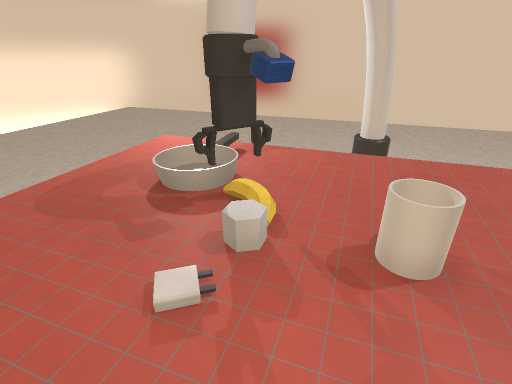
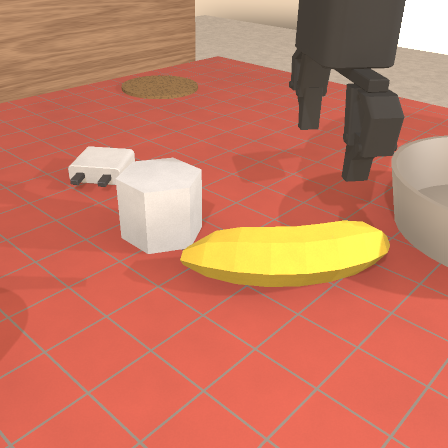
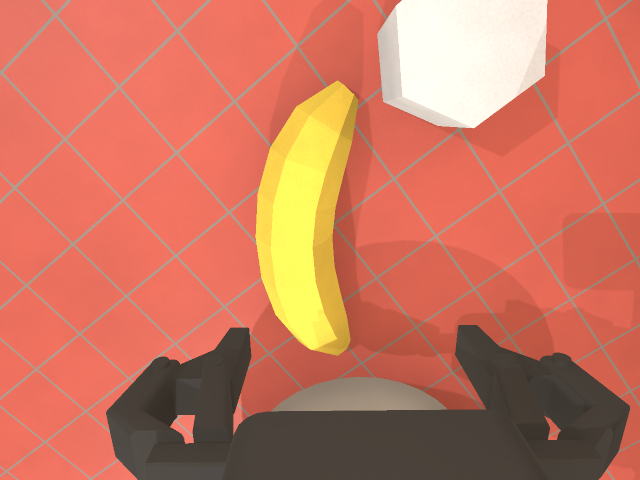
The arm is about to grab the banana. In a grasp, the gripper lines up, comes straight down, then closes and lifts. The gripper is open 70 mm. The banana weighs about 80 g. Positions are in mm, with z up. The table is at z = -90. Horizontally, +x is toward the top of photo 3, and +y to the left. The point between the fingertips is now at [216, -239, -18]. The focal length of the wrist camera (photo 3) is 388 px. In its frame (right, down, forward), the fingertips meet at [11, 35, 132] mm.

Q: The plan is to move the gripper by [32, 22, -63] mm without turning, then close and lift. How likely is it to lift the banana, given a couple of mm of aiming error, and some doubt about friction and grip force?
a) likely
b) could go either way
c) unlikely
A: a

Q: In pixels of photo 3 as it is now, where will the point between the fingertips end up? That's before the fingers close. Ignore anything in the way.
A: [298, 208]

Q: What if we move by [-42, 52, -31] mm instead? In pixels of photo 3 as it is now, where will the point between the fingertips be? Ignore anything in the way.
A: [230, 386]

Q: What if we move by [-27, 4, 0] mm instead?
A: [340, 408]

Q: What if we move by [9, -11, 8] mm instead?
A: [390, 332]

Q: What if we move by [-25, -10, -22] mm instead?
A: [370, 366]

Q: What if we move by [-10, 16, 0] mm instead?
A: [305, 366]

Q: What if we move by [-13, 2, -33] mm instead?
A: [342, 326]

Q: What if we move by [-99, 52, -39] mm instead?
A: [240, 468]

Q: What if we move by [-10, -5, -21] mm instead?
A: [361, 334]
